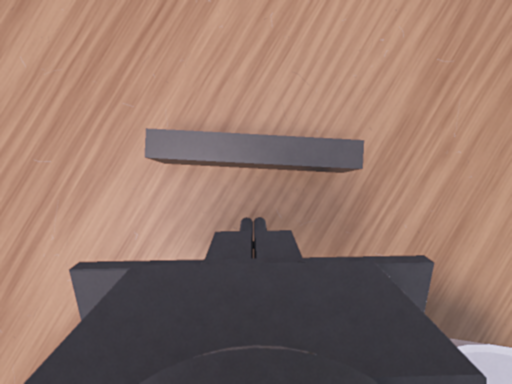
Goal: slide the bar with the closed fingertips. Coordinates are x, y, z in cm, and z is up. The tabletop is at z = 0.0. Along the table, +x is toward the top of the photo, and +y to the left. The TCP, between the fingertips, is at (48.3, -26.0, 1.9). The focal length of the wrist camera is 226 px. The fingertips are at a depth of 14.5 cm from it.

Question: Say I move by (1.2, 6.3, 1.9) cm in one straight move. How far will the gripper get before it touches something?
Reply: All the way

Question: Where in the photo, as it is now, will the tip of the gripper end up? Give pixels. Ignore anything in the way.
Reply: (139, 207)

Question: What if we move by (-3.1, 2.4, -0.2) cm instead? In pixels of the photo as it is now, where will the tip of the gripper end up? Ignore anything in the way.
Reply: (215, 272)

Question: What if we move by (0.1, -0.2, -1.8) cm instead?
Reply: (256, 218)
